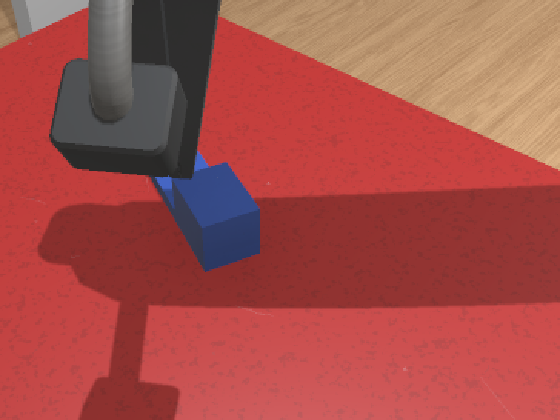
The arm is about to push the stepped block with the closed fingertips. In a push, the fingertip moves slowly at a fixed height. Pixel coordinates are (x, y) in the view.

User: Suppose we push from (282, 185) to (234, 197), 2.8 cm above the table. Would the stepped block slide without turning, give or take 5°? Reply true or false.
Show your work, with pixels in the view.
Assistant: In the view, it goes mostly left.
The center of mass is at (206, 205). Projected to the push's height, it's at (205, 187).
The push's line passes below the center of mass.
Pushing left, below the center of mass, turns it clockwise.
Answer: false
